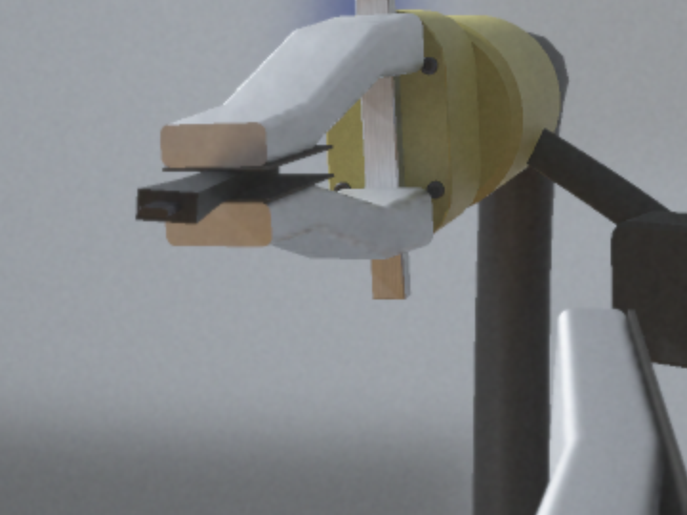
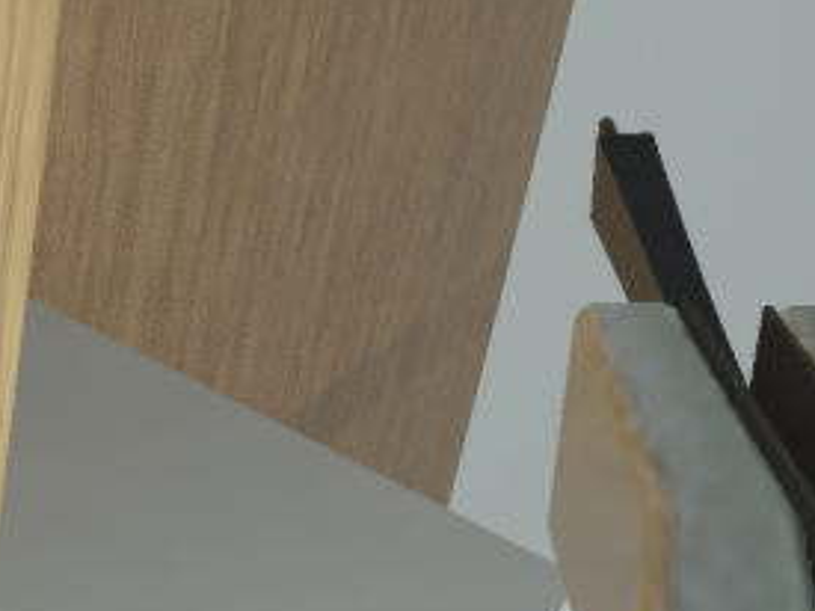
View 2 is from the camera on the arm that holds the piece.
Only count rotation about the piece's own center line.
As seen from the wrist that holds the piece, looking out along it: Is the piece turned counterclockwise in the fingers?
yes

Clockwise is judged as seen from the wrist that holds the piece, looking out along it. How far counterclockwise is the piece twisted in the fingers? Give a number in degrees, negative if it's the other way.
6
